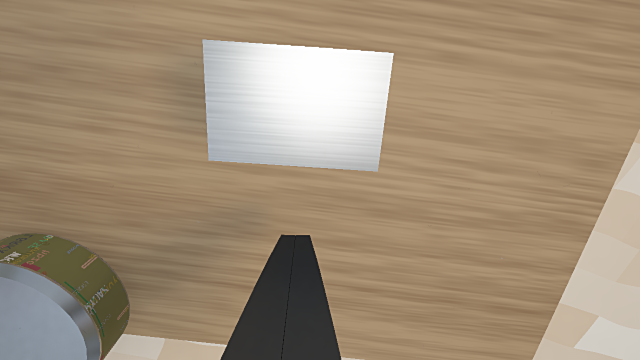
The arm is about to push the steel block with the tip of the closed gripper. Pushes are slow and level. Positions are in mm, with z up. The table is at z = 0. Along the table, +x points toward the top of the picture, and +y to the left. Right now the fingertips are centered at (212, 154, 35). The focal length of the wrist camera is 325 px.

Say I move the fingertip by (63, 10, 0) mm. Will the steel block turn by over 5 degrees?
Yes.

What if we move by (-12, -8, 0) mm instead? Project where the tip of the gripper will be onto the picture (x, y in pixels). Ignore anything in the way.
(314, 268)

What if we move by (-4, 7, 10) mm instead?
(276, 267)

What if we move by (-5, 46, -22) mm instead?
(208, 230)

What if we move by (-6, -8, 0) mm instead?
(314, 258)
